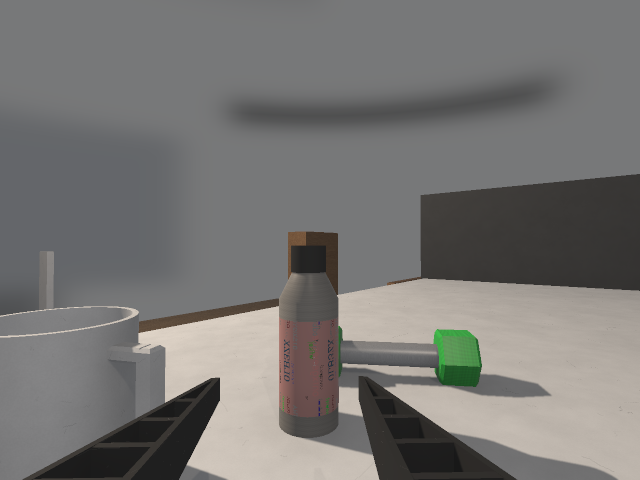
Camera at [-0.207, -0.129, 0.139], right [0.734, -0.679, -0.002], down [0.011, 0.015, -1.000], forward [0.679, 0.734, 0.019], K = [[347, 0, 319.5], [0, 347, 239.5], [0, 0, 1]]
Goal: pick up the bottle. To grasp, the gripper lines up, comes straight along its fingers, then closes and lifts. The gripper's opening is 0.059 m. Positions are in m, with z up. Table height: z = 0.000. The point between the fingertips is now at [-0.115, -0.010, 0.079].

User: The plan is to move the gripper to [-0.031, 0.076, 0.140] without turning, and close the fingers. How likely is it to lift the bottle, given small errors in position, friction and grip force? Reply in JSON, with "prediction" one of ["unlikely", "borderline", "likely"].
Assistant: {"prediction": "borderline"}

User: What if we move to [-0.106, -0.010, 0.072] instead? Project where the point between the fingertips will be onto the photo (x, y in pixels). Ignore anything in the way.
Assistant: [305, 397]

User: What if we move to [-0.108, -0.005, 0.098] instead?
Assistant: [295, 336]

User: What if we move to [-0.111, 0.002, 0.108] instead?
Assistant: [280, 314]

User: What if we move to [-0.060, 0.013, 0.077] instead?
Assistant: [339, 353]

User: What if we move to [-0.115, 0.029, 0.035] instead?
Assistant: [242, 452]

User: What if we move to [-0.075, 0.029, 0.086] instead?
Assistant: [303, 337]

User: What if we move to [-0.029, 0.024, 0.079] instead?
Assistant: [360, 336]

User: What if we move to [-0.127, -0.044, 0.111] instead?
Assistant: [324, 330]
